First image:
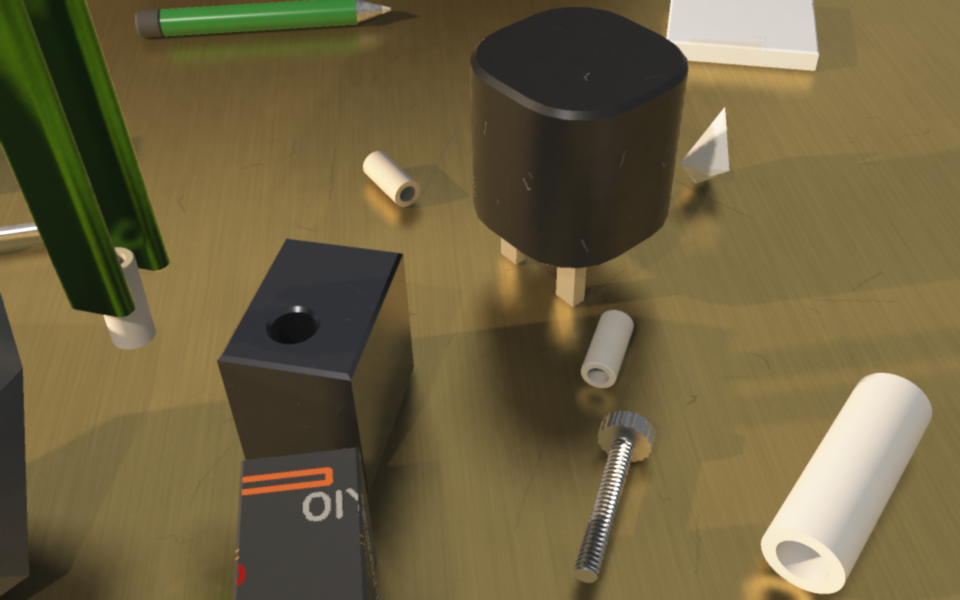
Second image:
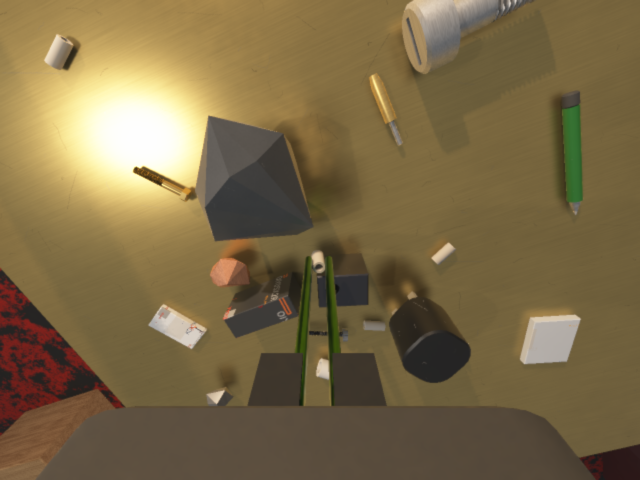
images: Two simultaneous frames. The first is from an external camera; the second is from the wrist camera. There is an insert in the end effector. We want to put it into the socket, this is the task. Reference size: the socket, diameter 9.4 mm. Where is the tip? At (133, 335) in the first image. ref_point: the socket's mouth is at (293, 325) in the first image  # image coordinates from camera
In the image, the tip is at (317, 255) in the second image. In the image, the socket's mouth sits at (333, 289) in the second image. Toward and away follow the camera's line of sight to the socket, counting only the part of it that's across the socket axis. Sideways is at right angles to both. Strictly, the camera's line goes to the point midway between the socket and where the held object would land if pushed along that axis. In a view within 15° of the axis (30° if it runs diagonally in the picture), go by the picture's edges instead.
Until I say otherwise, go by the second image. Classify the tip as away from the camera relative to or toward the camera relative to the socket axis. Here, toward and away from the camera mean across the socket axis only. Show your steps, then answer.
The second image: tip at (317, 255), socket at (333, 289)
The first image: tip at (133, 335), socket at (293, 325)
Let g be the gap along the axis, d the offset away from the second image's camera, and s the offset to the right in the second image
s ≈ -10.1 mm
In the second image it looks -24.7 mm out along the axis: 0.53 g + 0.85 d + 0.04 s = -24.7
In the first image it looks 4.3 mm out along the axis: 0.73 g - 0.32 d + 0.61 s = 4.3
Solving: g = 1.4 mm, d = -29.5 mm
Final answer: Toward
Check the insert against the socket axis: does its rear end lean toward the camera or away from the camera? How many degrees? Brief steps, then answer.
Tip at (317, 255)
10 mm back along its center line: (318, 261)
If it were straight, that would be at (317, 261)
The difference has a component of 0.0 px toward the camera
At about 1.34 px/mm, that's 0.0 / 1.34 = 0.0 mm
Its rear end leans asin(0.0 / 10) = 0° that way
Final answer: 0°
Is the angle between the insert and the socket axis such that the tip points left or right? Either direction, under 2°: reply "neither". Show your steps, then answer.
Tip at (317, 255)
10 mm back along its center line: (318, 261)
If it were straight, that would be at (317, 261)
The difference has a component of 0.9 px right
At about 1.49 px/mm, that's 0.9 / 1.49 = 0.6 mm
Its rear end leans asin(0.6 / 10) = 3° that way, so its tip points left
Final answer: Left
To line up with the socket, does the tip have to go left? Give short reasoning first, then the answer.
Tip at (317, 255), socket at (333, 289)
Gap along the axis ≈ 1.3 mm
Pushed straight in, it lands at (317, 254)
Its miss has a component of 13.8 px left
Scale that way ≈ 1.37 px/mm
Offset = 13.8 / 1.37 = 10.1 mm
Final answer: No
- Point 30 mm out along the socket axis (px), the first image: (268, 206)
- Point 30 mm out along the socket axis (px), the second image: (335, 314)
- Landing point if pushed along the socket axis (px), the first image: (135, 339)
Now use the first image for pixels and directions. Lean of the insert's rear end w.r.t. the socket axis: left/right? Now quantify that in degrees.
Right, 2°
